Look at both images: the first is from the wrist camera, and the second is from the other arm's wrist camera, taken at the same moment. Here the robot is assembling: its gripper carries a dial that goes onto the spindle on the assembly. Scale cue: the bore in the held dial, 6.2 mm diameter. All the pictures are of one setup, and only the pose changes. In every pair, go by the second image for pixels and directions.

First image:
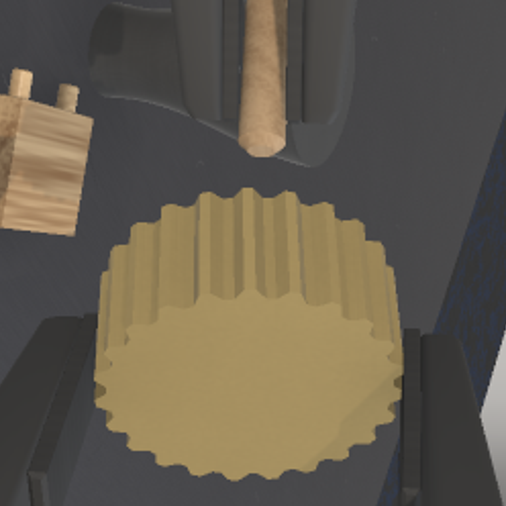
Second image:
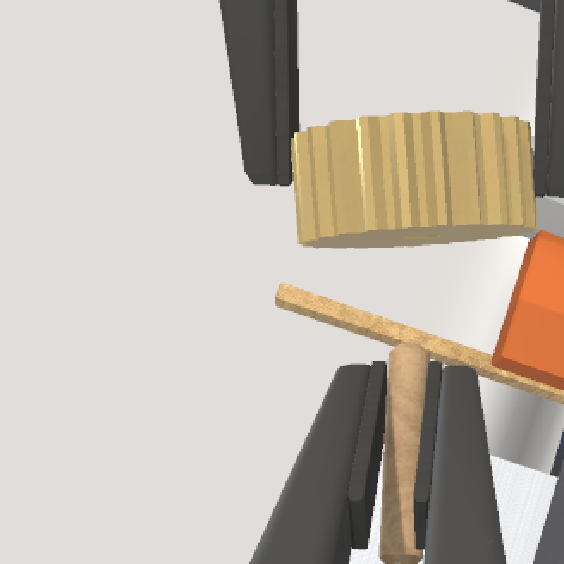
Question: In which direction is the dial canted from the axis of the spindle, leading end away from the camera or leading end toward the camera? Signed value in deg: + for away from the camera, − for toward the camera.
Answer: 21
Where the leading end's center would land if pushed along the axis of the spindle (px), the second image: x=415, y=351
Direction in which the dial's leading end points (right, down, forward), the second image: [0.07, 1.00, 0.04]
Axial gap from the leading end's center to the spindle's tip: 18 mm

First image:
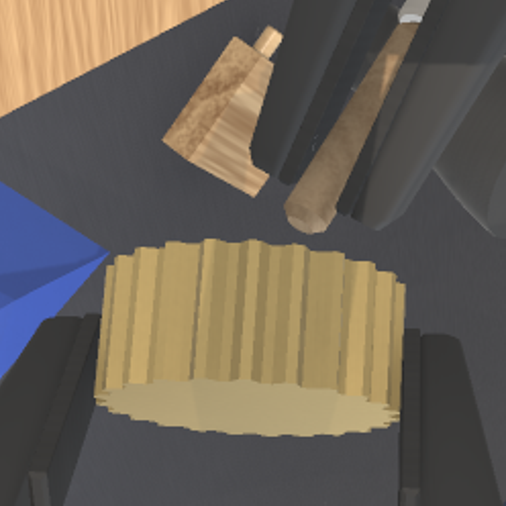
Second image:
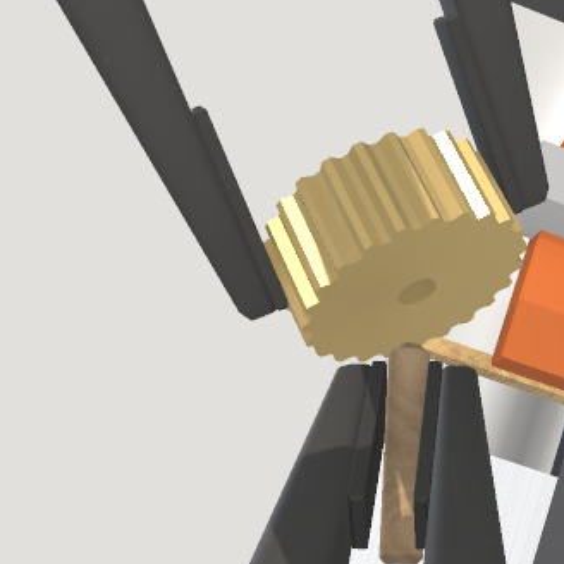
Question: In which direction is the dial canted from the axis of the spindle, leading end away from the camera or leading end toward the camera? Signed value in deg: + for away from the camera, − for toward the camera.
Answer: -8
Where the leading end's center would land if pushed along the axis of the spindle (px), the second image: x=415, y=349
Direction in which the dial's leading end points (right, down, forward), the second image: [0.44, 0.82, -0.37]
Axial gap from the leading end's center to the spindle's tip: 9 mm

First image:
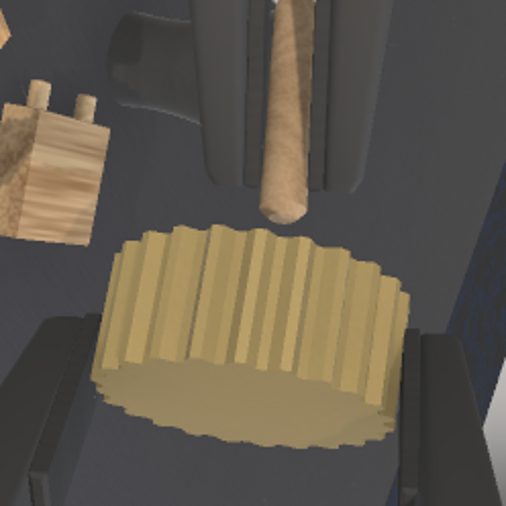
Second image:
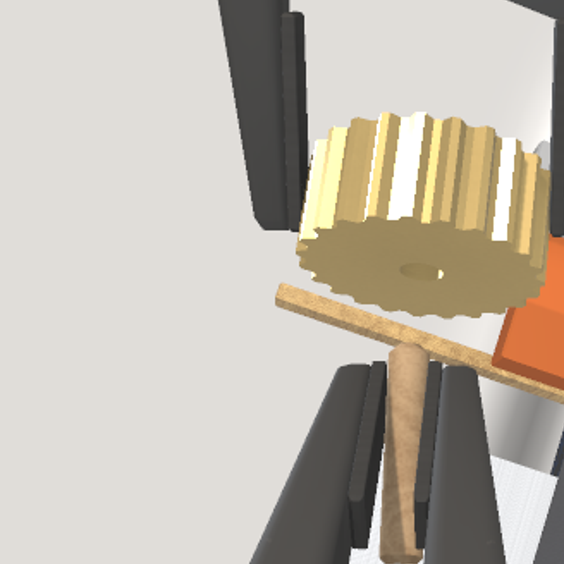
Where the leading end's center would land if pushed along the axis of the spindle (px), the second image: x=418, y=339
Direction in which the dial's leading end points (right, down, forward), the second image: [-0.08, 0.94, -0.32]
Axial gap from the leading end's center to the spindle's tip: 10 mm
